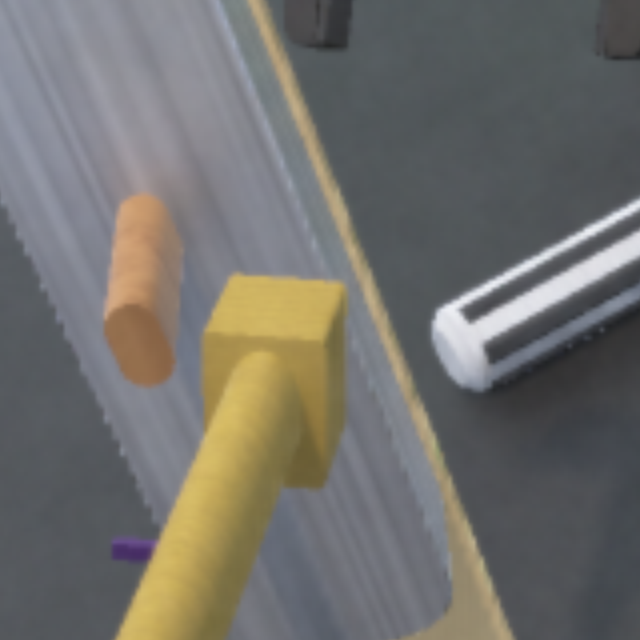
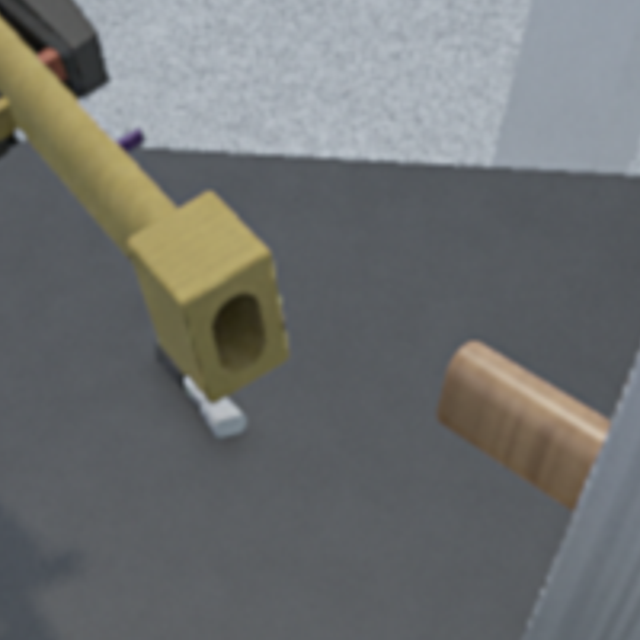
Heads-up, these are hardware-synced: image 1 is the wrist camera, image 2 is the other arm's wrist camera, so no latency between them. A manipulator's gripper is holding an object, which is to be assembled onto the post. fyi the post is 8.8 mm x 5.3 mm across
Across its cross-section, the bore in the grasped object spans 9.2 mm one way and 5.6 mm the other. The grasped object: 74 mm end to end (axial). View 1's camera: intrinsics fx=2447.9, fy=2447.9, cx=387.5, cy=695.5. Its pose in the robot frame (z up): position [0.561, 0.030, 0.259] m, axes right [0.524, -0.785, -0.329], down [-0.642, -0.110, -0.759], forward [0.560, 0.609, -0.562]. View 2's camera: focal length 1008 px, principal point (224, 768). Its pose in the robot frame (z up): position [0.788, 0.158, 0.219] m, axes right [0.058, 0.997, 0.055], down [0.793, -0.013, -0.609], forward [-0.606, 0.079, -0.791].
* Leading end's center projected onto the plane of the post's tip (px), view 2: (351, 411)
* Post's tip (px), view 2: (458, 384)
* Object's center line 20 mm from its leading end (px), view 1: (244, 462)
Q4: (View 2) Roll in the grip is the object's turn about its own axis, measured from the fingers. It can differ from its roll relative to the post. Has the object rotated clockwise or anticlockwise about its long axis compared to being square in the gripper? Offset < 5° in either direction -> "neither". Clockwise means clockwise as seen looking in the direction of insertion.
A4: neither
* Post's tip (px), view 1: (139, 346)
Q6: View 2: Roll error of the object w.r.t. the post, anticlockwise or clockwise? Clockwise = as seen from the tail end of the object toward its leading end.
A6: Clockwise
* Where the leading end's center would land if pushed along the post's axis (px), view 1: (288, 267)
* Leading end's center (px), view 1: (288, 350)
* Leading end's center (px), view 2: (239, 334)
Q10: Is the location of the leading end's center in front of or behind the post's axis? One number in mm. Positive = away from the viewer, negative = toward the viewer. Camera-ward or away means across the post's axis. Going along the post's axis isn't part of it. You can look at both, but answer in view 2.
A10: -14
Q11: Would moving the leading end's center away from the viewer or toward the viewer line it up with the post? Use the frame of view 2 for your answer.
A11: Away
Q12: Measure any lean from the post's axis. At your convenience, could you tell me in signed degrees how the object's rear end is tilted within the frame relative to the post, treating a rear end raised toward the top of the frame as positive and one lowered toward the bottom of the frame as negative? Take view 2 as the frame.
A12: +9.5°
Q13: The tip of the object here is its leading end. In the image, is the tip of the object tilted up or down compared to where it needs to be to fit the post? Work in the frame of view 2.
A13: down
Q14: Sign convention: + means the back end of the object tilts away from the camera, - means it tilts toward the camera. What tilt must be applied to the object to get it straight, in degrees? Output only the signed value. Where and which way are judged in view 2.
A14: -4.6
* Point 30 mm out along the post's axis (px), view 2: (266, 262)
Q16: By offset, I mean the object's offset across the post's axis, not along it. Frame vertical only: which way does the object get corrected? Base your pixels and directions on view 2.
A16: Toward the top
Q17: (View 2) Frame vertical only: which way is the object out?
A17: Toward the bottom
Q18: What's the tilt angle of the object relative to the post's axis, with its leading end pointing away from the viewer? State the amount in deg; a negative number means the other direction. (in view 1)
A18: 0.6
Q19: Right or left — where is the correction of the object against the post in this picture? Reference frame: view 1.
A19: Left
